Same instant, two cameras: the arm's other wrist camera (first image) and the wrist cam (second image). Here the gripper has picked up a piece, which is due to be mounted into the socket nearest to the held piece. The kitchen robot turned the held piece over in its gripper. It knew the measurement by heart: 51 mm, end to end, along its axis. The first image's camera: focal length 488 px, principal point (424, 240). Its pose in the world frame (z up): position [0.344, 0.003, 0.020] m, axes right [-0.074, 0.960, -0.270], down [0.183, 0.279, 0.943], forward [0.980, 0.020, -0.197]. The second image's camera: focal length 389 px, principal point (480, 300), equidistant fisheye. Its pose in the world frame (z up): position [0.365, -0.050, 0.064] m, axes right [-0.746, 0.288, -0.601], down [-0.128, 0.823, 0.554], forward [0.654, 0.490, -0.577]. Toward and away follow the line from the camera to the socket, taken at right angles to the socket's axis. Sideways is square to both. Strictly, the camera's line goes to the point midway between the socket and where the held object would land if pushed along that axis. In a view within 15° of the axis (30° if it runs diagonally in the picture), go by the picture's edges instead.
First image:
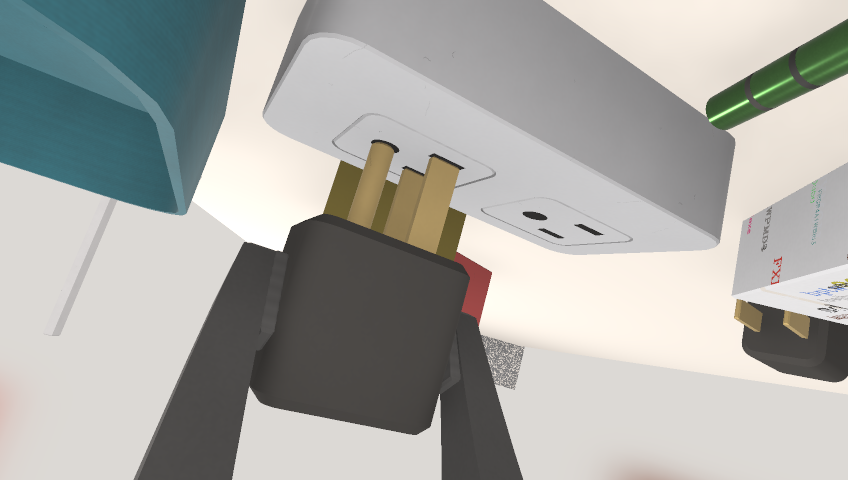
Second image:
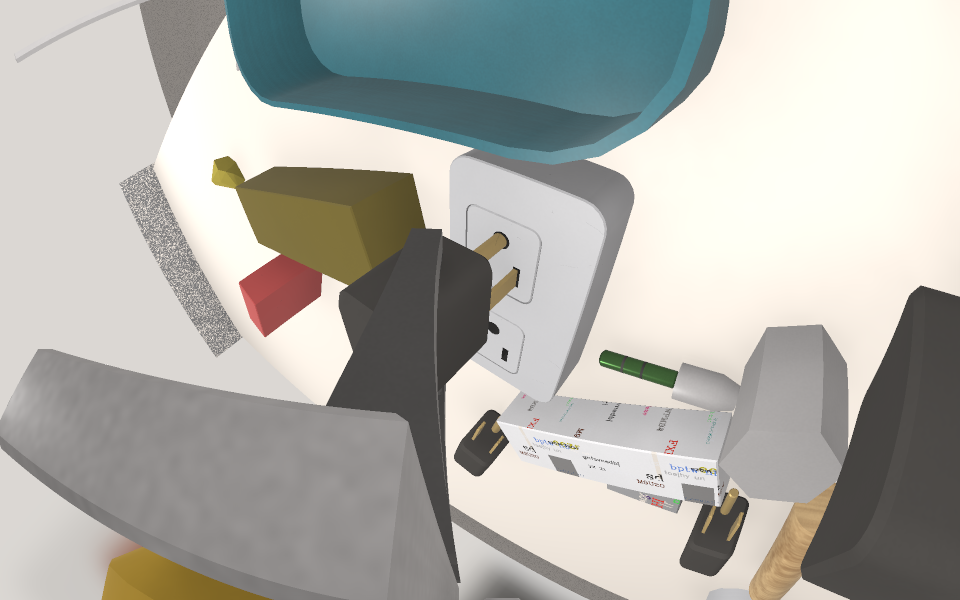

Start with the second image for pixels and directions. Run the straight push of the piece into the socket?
Yes. It's lined up and straight, so guide it straight in.
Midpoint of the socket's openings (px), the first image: (410, 158)
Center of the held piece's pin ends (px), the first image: (408, 158)
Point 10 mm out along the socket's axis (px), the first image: (396, 203)
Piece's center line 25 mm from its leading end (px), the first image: (372, 275)
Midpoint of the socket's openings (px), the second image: (499, 255)
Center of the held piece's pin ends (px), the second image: (499, 255)
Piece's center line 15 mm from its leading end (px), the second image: (468, 281)
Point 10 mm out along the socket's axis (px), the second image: (479, 272)
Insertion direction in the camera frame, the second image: [0.60, -0.55, 0.58]
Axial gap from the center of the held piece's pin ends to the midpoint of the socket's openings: 0 mm
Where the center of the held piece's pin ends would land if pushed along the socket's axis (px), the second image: (499, 254)
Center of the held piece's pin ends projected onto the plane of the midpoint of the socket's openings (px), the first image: (409, 157)
